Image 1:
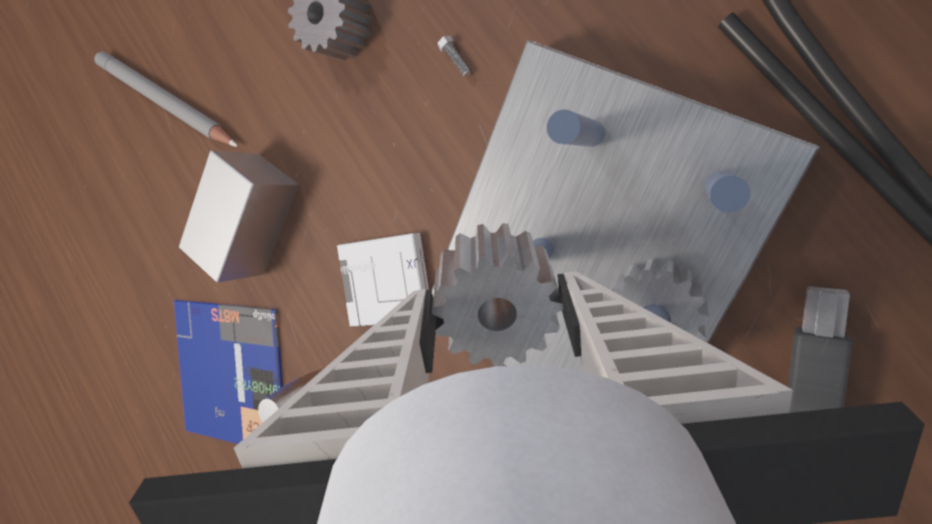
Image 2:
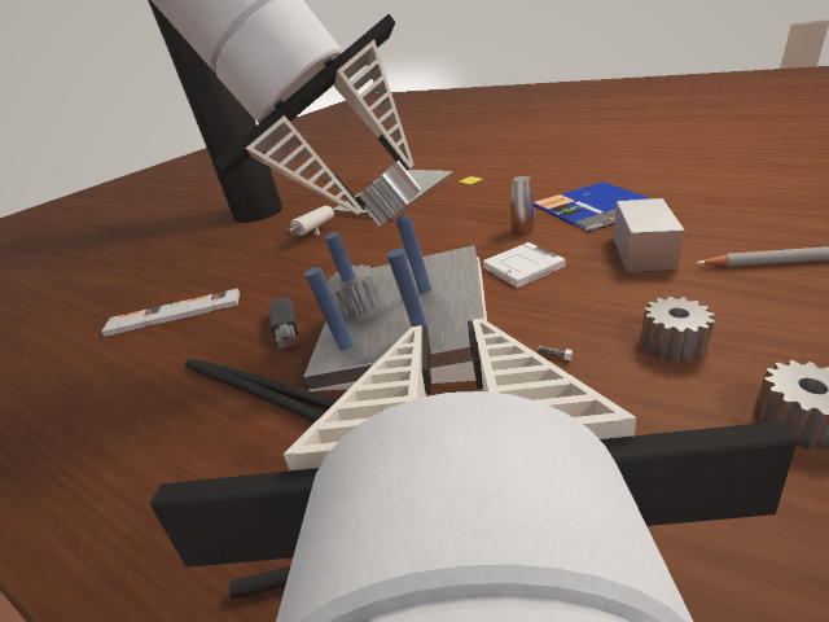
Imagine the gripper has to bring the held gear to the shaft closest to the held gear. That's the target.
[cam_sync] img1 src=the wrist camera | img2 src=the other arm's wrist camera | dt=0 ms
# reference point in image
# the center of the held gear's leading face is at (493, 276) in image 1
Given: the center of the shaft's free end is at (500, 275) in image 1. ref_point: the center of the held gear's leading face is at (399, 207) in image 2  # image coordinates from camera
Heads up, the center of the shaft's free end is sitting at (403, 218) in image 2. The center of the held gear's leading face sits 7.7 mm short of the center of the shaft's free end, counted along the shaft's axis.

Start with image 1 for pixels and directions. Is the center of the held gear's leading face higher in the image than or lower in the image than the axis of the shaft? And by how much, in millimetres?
Higher, 1.4 mm
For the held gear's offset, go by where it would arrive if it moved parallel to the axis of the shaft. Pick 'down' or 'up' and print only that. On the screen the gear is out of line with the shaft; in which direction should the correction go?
down
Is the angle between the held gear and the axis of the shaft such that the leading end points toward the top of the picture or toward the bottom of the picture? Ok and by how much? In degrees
Up, 16.4°
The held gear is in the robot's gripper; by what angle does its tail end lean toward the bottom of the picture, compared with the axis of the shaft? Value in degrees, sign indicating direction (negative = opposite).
16.4
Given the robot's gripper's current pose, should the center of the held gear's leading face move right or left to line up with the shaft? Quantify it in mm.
Left, 0.2 mm
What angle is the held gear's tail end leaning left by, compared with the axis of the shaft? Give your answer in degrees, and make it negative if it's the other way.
-20.1
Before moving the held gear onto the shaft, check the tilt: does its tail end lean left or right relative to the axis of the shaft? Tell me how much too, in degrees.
Right, 20.1°
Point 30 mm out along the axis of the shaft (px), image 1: (465, 298)
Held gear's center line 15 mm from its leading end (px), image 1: (496, 302)
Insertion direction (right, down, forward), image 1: [0.36, -0.17, 0.92]
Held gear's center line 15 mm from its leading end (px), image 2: (383, 187)
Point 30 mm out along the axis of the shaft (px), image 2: (388, 170)
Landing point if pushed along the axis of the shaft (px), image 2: (403, 219)
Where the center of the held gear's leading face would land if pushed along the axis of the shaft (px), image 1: (501, 271)
